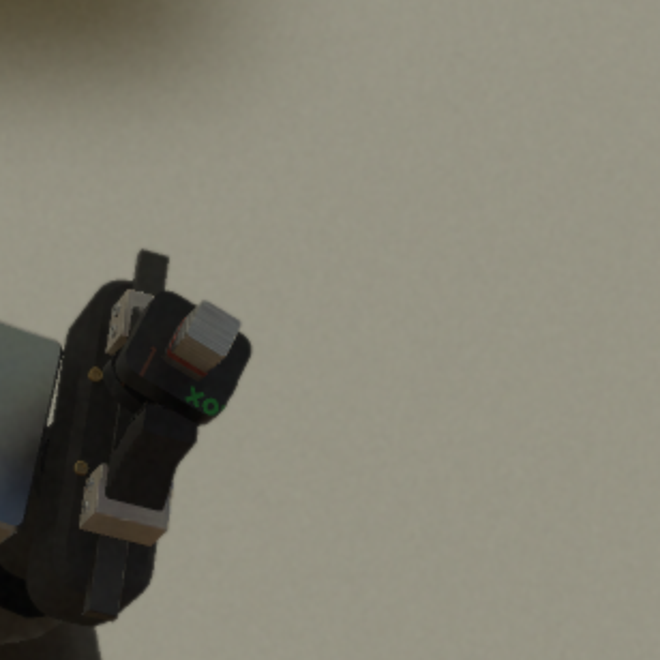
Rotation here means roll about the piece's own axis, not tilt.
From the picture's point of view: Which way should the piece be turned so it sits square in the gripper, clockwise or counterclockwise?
Counterclockwise
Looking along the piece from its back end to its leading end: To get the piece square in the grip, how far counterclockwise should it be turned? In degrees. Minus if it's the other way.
-17
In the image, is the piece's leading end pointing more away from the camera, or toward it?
Toward
